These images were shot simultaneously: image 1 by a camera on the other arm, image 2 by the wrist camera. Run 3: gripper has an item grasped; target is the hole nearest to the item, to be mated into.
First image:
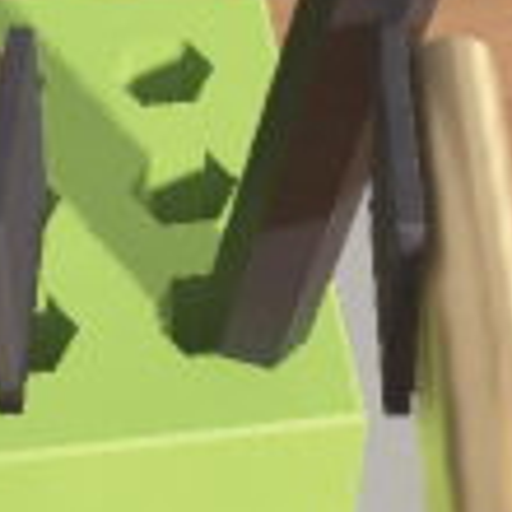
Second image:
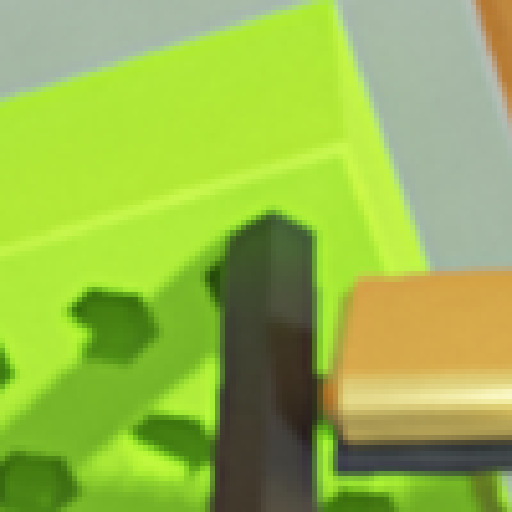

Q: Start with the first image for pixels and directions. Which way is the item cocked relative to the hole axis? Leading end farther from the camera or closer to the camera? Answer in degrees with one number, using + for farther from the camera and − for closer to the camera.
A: -1

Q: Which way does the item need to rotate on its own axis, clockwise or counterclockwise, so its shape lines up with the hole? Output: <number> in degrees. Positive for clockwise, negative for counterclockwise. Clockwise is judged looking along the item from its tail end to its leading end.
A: -18

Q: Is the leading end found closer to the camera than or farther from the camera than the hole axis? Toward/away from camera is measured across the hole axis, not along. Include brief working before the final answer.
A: The first image: leading end at (251, 329), hole at (207, 314)
The second image: leading end at (273, 252), hole at (255, 283)
Let g be the gap along the axis, d the offset away from the first image's camera, and s the offset to the right in the first image
s ≈ 3.7 mm
In the first image it looks -1.3 mm out along the axis: 0.61 g + 0.79 d - 0.01 s = -1.3
In the second image it looks 1.7 mm across the axis (right is positive): -0.99 d - 0.12 s = 1.7
Solving: g = 0.7 mm, d = -2.2 mm
So: closer
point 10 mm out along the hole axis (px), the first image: (209, 238)
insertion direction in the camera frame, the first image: [-0.03, 0.71, 0.70]
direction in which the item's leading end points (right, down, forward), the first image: [-0.21, 0.70, 0.68]
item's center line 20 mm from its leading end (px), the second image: (270, 356)
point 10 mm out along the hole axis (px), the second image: (258, 350)
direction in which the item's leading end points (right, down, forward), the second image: [0.00, -0.57, 0.82]
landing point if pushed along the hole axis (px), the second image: (272, 247)
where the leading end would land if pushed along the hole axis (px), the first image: (251, 336)
